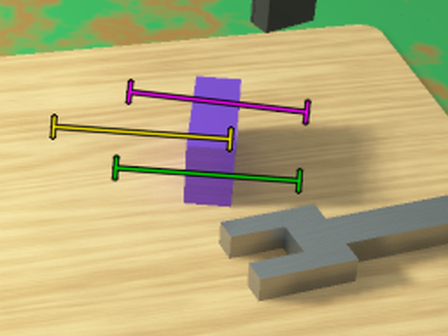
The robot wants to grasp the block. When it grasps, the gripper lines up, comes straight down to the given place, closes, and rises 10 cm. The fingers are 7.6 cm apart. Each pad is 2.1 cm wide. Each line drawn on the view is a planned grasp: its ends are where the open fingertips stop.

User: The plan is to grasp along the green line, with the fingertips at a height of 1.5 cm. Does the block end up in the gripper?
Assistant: Yes.
